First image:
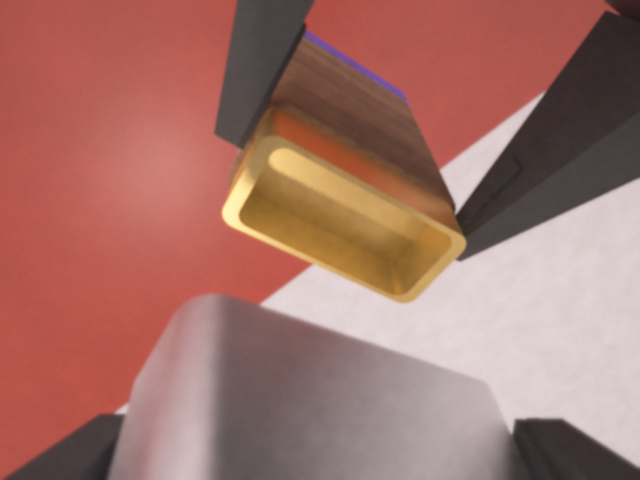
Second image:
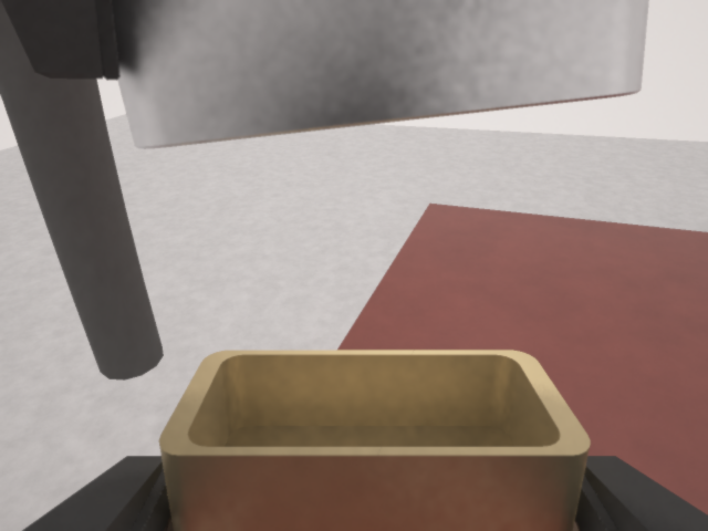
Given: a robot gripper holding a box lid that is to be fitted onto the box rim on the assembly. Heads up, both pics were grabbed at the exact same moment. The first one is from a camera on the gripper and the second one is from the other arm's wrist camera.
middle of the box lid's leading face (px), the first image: (324, 392)
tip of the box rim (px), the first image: (347, 230)
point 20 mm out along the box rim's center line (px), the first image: (352, 297)
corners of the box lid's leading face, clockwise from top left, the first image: (193, 280), (504, 386), (403, 459), (123, 399)
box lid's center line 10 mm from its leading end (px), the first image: (331, 457)
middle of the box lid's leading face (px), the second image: (378, 115)
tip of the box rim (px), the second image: (371, 393)
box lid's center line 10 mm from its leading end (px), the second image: (370, 24)
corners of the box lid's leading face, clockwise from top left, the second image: (116, 153), (200, 130), (557, 89), (665, 91)
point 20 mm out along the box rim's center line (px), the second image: (373, 244)
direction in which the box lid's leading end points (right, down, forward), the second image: [0.11, 0.93, 0.34]
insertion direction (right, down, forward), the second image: [0.00, 0.94, 0.34]
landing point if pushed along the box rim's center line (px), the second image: (374, 359)
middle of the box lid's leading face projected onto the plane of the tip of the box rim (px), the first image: (323, 257)
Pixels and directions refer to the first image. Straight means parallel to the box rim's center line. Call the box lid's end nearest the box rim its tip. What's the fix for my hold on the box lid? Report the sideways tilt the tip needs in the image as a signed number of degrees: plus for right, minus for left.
5°
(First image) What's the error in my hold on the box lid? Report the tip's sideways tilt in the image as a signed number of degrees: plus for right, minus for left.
-5°
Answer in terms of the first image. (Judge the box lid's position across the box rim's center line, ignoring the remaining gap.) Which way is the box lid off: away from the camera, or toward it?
away
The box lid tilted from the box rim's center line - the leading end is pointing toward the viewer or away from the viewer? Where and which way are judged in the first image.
toward
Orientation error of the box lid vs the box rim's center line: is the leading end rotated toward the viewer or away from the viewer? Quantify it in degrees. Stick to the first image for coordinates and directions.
toward, 3 deg
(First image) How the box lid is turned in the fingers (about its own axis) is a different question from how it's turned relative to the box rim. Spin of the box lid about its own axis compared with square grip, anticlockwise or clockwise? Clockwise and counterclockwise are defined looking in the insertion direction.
clockwise
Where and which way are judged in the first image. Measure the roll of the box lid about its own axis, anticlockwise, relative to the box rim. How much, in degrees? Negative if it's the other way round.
-1
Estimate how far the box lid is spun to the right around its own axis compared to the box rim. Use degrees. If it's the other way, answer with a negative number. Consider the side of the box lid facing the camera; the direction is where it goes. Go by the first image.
+1
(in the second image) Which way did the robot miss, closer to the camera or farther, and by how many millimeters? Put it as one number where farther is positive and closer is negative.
+8.5 mm
